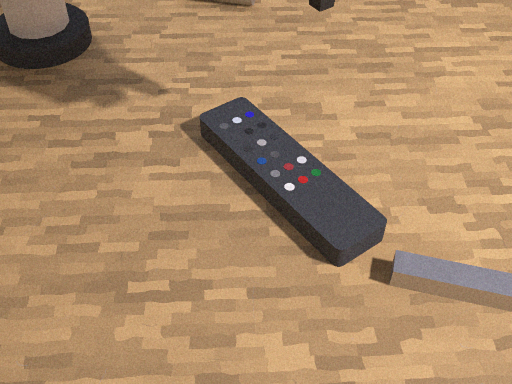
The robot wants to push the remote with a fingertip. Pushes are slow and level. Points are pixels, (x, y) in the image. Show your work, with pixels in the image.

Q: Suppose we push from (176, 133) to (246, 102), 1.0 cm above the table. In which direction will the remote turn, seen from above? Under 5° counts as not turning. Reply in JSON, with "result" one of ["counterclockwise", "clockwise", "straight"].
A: Center of mass: (284, 172)
Looking along the push, its line passes 8.2 cm left of the center of mass.
Pushing on the left turns it clockwise.
Answer: {"result": "clockwise"}
